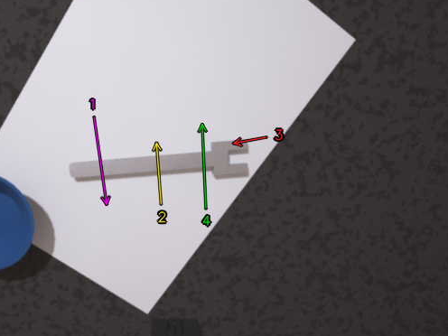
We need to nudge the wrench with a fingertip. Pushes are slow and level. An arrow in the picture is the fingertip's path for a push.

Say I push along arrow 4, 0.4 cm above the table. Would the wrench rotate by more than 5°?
Yes.
